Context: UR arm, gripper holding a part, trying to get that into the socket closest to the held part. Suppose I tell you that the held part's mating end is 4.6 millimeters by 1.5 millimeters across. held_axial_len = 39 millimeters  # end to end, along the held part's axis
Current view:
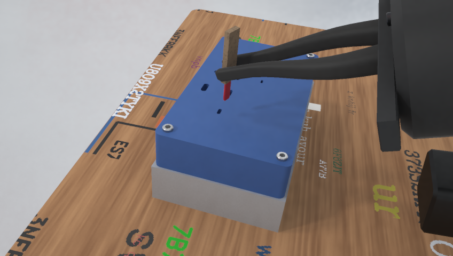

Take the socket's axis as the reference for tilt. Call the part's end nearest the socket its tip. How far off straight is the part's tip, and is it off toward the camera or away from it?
2.1°, away from the camera
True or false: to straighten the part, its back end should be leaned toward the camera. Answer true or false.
false
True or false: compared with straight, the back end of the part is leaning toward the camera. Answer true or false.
true
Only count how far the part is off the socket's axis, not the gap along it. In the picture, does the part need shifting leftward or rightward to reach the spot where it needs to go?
It needs shifting leftward.
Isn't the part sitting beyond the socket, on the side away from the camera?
No
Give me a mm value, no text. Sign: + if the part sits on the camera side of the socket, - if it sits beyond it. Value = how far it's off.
2
